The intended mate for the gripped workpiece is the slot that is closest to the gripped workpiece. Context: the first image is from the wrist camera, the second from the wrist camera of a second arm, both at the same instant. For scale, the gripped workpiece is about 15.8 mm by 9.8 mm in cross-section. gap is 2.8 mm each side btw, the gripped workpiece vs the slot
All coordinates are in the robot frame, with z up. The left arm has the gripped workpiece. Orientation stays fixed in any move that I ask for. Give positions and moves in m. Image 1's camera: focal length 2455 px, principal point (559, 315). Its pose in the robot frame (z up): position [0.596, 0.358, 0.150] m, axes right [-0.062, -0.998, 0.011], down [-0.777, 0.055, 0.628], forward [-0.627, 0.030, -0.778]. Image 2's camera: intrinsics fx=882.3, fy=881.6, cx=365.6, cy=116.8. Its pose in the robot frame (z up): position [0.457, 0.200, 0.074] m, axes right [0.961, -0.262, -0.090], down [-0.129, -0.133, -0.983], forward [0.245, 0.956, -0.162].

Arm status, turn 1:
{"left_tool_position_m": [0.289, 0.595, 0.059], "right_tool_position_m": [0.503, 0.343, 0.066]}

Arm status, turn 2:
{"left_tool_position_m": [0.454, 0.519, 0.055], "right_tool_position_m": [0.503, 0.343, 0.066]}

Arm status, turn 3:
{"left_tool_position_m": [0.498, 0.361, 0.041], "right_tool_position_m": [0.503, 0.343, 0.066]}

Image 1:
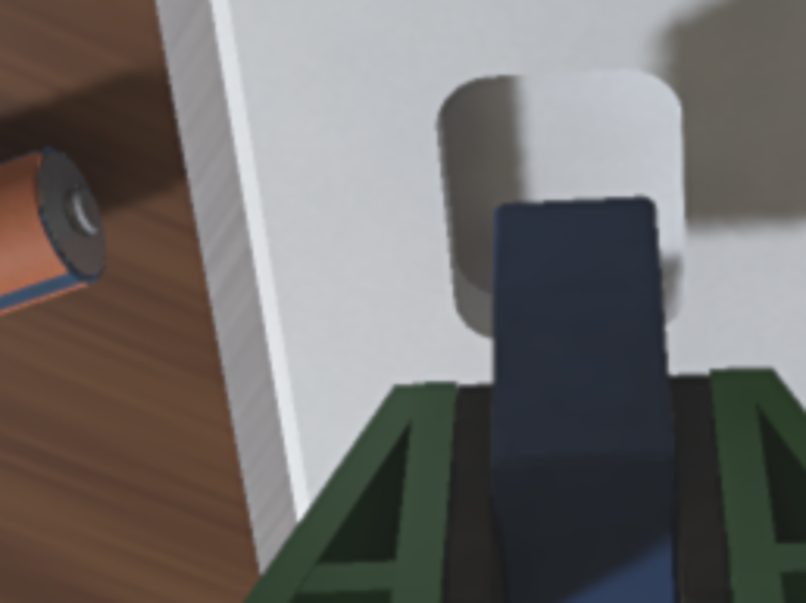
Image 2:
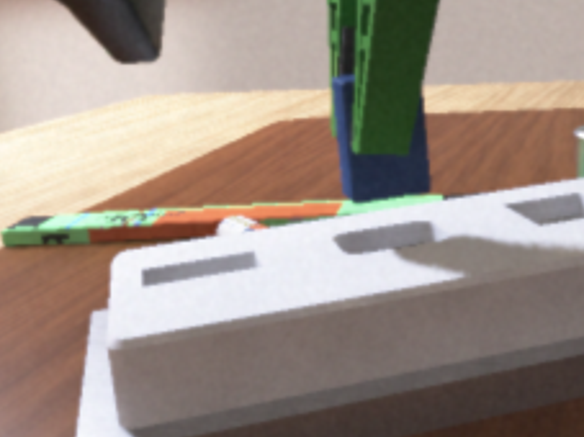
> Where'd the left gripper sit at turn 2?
[0.454, 0.519, 0.055]
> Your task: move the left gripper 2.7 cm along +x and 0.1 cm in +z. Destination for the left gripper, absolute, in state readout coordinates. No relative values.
[0.525, 0.361, 0.042]
